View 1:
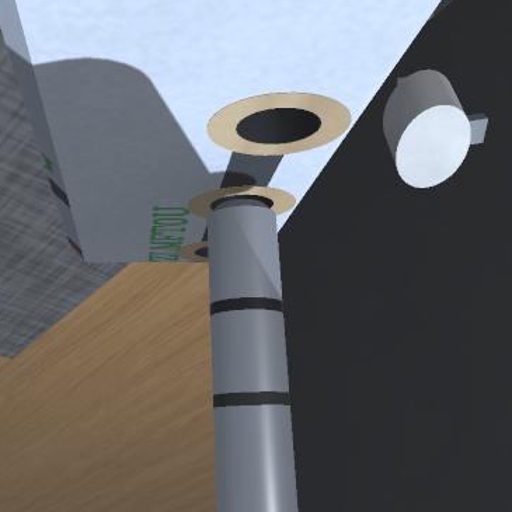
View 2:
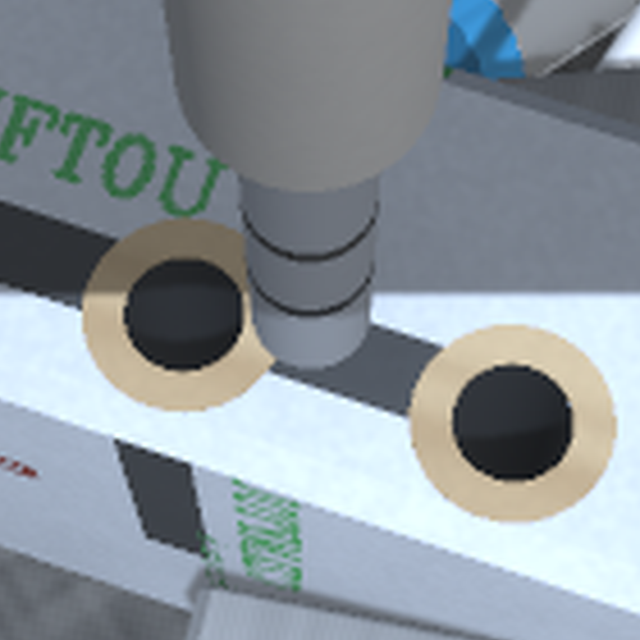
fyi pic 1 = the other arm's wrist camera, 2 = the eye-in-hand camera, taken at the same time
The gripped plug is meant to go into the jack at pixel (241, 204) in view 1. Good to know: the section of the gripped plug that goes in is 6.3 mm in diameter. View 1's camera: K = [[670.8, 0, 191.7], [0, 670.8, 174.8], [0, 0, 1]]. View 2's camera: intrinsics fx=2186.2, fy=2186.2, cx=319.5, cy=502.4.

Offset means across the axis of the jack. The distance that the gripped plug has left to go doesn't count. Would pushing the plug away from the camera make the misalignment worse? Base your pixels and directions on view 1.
No
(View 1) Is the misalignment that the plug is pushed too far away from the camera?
No
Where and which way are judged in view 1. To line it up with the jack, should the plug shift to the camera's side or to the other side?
the other side
